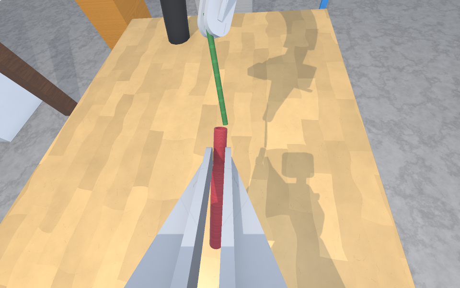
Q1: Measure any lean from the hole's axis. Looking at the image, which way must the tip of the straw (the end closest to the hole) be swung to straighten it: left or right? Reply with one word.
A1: left

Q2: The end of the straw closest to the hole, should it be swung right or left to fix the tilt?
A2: It should be swung left.

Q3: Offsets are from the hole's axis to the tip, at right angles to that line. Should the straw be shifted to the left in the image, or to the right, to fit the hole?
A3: It should be shifted to the left.
